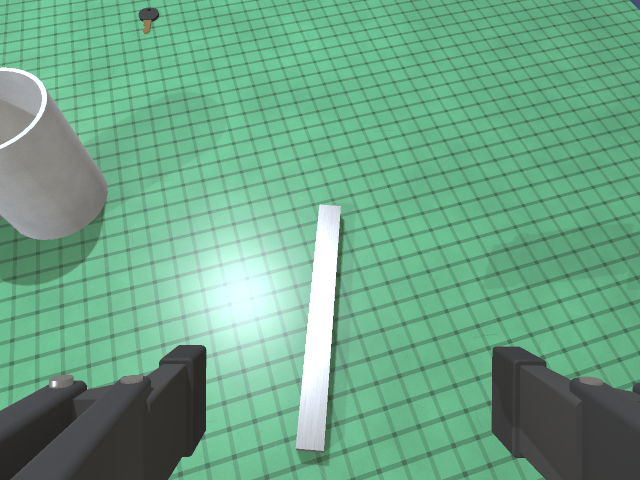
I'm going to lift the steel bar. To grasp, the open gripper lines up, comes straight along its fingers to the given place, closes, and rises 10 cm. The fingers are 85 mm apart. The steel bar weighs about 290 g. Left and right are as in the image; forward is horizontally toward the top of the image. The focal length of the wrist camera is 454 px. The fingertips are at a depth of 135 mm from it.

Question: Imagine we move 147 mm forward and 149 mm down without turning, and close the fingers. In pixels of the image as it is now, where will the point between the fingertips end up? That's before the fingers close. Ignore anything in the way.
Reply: (329, 225)

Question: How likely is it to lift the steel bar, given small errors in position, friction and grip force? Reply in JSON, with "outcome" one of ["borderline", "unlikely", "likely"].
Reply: {"outcome": "likely"}

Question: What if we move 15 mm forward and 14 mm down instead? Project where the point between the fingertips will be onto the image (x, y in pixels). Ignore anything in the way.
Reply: (345, 351)

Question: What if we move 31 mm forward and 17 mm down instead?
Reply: (343, 310)

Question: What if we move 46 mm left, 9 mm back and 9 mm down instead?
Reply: (197, 425)

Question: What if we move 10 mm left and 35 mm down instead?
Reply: (314, 408)

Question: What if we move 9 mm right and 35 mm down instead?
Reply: (367, 409)

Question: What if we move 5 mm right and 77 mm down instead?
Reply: (348, 424)
